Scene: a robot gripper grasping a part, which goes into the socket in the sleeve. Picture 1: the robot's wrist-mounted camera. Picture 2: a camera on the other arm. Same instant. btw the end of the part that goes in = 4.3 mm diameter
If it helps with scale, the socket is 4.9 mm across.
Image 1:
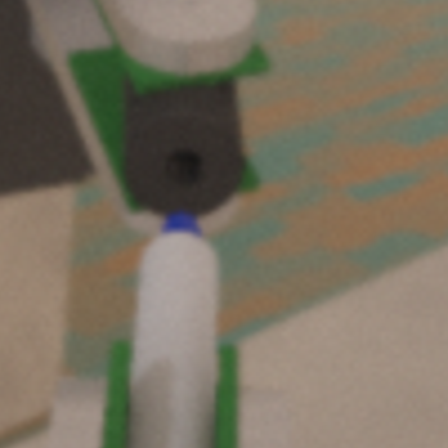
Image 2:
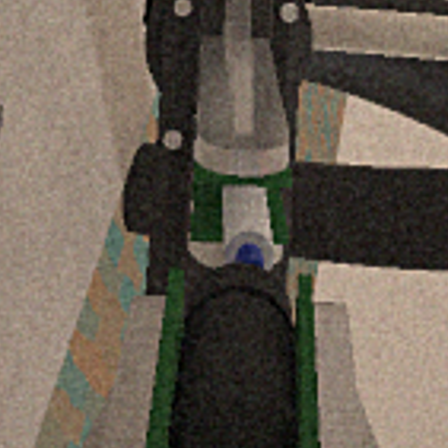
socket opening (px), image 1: [184, 168]
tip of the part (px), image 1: [181, 229]
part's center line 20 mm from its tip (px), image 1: [173, 392]
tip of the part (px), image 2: [250, 272]
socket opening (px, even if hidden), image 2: [239, 315]
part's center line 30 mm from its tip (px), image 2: [243, 191]
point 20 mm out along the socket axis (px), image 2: [242, 238]
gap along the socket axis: 12 mm
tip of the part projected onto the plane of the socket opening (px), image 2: [249, 321]
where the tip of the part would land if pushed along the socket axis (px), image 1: [178, 157]
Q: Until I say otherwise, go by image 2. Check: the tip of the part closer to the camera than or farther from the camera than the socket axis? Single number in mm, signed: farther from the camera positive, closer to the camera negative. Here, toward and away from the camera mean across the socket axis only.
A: 1
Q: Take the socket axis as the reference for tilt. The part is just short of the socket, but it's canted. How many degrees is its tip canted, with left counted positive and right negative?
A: -3°
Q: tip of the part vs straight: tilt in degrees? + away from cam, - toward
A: -4°
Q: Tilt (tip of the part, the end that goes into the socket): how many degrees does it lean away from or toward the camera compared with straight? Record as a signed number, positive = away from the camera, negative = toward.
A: -4°
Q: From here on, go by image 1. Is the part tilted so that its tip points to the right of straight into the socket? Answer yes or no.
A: yes
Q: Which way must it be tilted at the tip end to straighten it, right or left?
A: left
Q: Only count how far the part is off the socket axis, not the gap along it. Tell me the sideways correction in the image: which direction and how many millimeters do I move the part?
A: Right, 1 mm
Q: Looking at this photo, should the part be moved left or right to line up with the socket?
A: It should be moved right.
